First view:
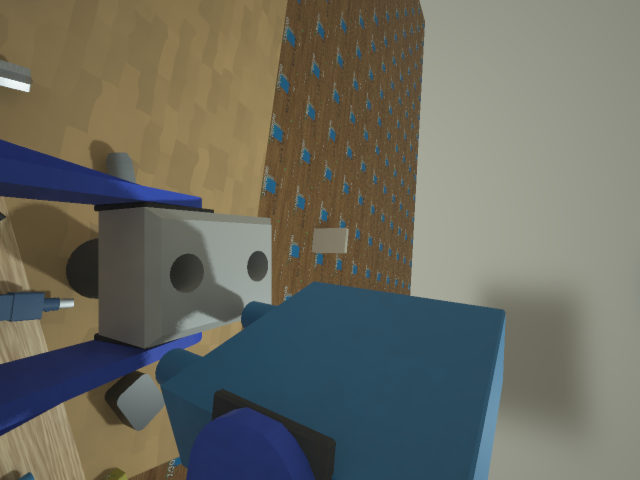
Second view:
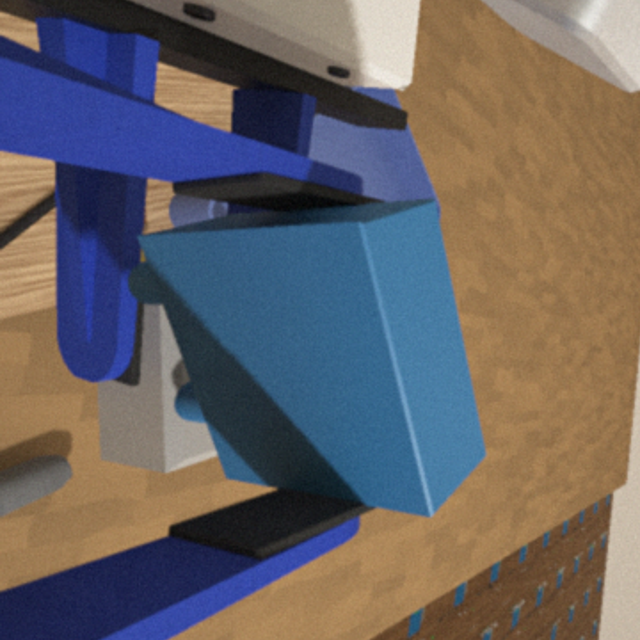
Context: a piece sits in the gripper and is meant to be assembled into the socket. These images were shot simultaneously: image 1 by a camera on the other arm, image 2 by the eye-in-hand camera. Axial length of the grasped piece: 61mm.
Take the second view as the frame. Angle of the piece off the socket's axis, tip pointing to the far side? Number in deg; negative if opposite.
+3.4
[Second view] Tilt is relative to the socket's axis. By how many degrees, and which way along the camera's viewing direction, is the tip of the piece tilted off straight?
3.4° away from the camera
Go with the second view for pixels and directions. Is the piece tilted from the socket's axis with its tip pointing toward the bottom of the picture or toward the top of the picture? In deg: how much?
Down, 1.3°
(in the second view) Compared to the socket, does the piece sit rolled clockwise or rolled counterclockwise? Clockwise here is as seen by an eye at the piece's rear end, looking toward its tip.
Counterclockwise
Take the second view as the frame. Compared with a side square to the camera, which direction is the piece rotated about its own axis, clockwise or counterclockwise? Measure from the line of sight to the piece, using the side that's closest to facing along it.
Counterclockwise
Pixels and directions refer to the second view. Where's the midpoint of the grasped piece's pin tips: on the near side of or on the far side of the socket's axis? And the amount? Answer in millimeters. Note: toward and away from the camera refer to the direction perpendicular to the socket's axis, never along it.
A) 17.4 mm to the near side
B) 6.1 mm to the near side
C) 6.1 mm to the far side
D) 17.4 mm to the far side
A
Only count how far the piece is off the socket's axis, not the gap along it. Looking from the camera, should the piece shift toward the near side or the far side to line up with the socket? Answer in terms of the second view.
Far side
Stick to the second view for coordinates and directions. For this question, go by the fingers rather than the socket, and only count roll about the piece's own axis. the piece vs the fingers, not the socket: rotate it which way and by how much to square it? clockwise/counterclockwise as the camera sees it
clockwise, 20.0°
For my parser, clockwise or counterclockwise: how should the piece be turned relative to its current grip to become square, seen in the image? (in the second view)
clockwise
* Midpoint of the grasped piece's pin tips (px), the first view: (215, 337)
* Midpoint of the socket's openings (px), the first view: (227, 269)
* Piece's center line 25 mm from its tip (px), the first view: (295, 364)
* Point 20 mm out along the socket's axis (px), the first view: (286, 273)
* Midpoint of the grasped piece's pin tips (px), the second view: (172, 343)
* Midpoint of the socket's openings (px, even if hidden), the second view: (240, 359)
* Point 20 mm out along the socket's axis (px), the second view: (311, 366)
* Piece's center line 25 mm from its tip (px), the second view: (264, 348)
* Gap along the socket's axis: 2.2 mm
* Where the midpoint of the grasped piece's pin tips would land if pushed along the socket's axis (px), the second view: (164, 342)
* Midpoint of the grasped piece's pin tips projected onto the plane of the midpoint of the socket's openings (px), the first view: (209, 336)
